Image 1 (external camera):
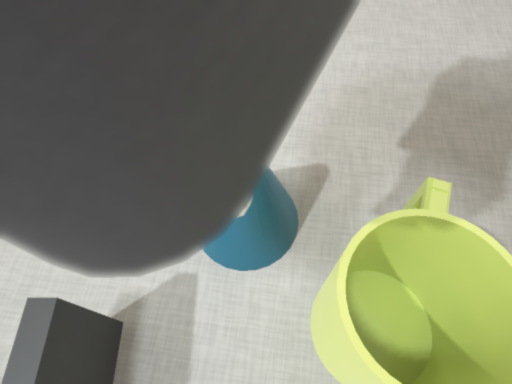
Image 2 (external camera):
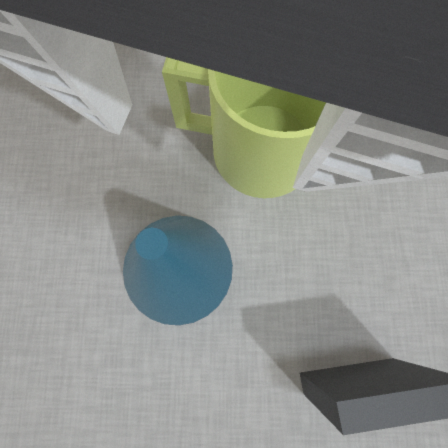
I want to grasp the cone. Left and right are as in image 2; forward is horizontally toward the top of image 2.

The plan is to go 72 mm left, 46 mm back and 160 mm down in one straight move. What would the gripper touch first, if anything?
The cone
